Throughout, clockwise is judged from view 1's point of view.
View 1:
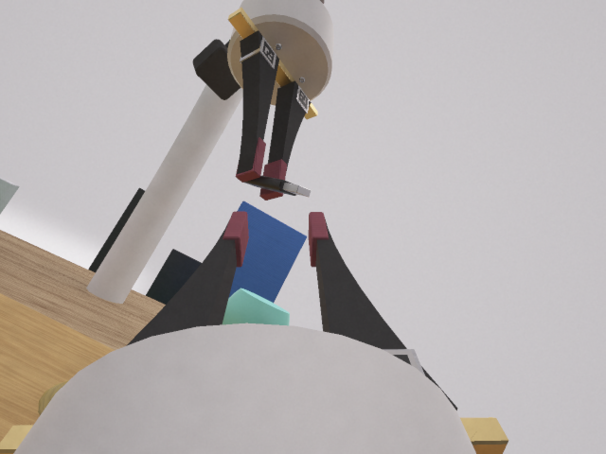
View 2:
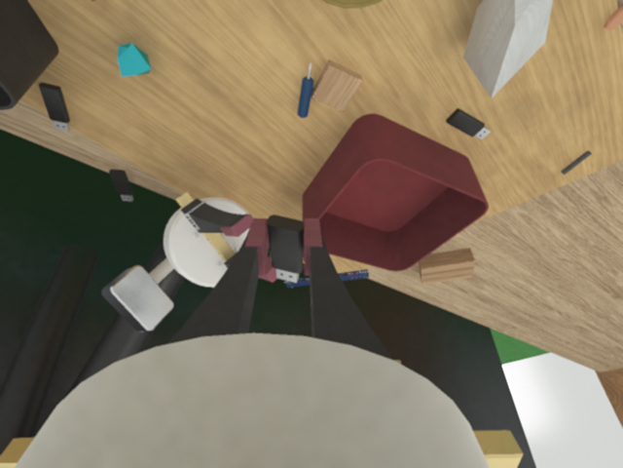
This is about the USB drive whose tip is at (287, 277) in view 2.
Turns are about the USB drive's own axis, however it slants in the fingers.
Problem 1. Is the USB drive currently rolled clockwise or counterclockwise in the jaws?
Counterclockwise
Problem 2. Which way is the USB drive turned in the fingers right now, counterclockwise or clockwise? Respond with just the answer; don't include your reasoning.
Counterclockwise
